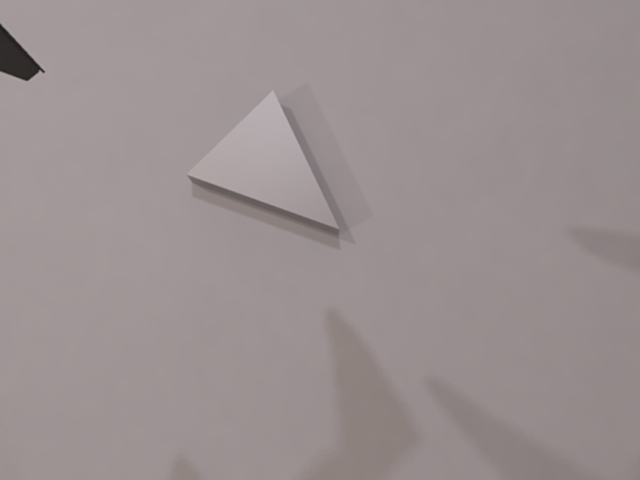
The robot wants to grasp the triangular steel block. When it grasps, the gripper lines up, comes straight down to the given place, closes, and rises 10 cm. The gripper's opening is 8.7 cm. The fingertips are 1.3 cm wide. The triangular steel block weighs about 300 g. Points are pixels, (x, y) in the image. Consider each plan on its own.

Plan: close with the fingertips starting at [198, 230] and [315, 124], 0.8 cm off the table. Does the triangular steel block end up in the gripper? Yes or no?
Yes

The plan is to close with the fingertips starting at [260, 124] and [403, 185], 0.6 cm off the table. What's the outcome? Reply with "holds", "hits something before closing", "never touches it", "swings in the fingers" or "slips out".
hits something before closing

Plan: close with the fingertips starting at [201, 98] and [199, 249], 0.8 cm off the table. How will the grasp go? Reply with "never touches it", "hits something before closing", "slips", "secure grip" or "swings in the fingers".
slips
